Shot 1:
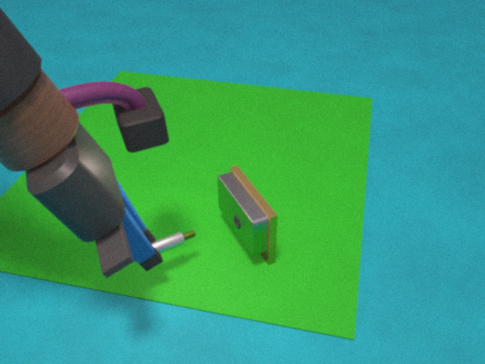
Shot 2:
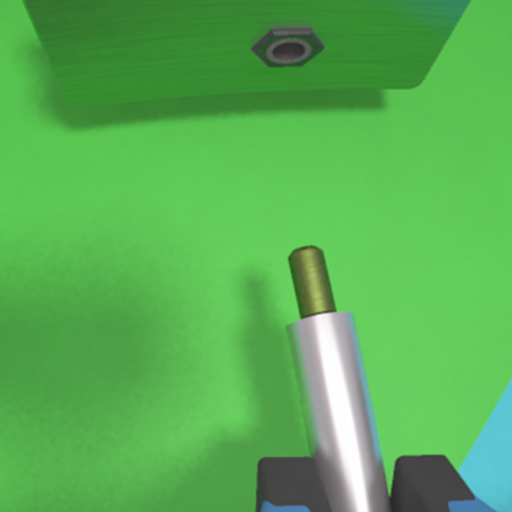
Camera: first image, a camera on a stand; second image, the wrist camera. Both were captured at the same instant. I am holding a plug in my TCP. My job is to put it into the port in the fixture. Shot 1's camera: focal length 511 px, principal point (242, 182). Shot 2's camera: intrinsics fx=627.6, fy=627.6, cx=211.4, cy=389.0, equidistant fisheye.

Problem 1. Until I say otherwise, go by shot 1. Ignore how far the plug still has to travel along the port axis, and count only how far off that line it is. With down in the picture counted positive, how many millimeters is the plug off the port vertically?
-2 mm
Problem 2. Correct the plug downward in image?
Yes
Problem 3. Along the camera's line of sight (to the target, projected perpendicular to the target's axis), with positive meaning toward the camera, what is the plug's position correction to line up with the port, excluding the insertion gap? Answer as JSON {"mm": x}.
{"mm": 1}
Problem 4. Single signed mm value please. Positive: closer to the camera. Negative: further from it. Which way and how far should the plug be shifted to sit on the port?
1
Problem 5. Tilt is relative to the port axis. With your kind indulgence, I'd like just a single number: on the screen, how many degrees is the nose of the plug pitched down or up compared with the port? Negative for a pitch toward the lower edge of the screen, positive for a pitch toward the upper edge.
+3°
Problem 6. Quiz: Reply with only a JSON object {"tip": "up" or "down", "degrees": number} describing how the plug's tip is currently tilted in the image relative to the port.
{"tip": "up", "degrees": 3}
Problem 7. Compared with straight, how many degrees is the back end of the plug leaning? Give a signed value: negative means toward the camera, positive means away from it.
-4°
